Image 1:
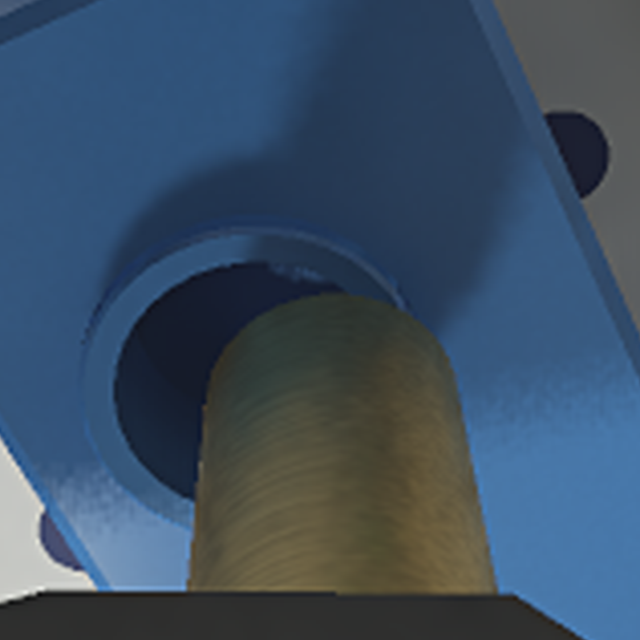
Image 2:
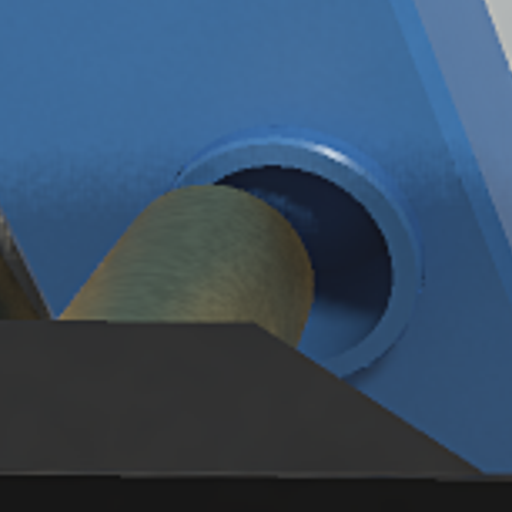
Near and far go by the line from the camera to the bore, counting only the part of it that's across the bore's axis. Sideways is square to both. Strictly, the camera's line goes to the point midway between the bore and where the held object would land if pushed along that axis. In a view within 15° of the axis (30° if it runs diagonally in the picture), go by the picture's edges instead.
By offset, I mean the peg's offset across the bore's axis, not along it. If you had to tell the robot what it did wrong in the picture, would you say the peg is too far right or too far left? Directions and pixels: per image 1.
I'd say it's too far right.
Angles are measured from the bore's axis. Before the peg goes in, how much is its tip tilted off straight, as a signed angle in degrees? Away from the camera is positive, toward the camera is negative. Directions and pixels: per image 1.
-5.0°
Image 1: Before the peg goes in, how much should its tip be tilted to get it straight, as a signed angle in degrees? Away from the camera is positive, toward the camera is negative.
+5.0°
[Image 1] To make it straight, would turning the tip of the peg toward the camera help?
No
